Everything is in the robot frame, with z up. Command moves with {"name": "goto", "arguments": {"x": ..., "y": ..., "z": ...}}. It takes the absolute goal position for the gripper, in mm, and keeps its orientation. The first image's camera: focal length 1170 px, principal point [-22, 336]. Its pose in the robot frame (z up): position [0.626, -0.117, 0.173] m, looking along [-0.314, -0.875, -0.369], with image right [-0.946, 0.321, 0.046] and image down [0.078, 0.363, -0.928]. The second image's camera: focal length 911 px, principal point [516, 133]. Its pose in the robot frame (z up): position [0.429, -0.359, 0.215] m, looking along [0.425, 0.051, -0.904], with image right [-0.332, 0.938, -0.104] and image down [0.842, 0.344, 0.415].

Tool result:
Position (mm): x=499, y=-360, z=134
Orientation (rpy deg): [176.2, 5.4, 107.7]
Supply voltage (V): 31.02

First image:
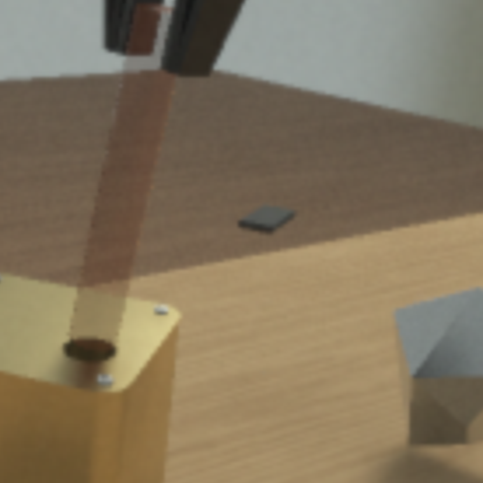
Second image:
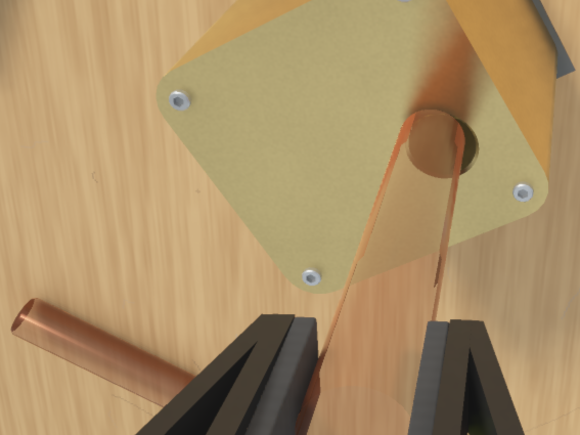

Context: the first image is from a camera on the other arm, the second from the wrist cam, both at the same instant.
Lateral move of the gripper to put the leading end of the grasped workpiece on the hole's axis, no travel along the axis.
{"name": "goto", "arguments": {"x": 501, "y": -358, "z": 134}}

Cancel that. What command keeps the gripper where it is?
{"name": "goto", "arguments": {"x": 499, "y": -360, "z": 134}}

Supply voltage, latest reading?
31.02 V
